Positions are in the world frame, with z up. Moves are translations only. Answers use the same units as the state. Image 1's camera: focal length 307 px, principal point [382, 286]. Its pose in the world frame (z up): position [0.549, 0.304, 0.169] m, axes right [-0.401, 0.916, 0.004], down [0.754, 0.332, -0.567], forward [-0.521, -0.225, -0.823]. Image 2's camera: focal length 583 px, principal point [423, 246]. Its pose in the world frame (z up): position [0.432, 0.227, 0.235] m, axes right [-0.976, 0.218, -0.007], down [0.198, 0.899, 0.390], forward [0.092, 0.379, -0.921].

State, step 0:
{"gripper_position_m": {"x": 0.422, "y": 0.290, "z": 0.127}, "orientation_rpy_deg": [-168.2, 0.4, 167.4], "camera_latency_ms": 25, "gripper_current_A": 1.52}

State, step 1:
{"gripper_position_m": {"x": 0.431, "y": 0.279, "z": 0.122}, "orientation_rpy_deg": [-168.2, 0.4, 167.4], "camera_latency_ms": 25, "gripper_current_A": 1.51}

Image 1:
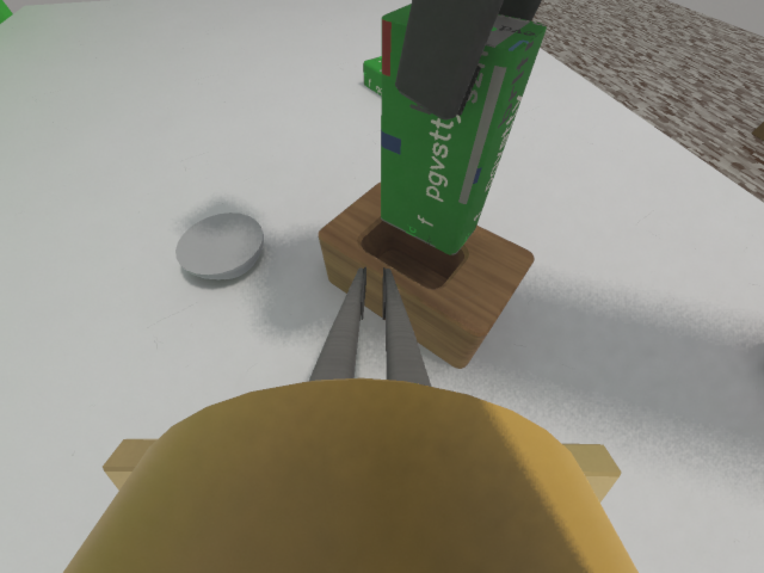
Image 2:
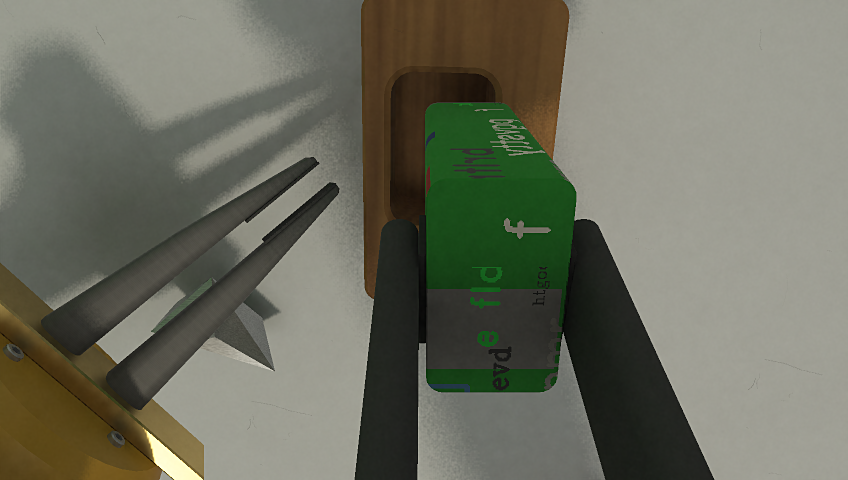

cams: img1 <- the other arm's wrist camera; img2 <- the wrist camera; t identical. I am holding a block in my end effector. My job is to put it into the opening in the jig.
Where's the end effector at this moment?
{"x": 0.431, "y": 0.279, "z": 0.122}
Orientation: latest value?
[-168.2, 0.4, 167.4]
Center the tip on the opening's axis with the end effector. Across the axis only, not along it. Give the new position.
{"x": 0.438, "y": 0.274, "z": 0.122}
